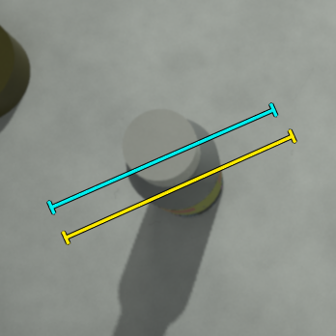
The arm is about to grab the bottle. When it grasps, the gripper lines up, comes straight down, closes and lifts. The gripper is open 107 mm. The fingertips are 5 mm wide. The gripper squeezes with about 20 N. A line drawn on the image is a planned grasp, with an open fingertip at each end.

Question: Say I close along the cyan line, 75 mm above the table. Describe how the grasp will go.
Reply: It's held firmly, and lifts cleanly.
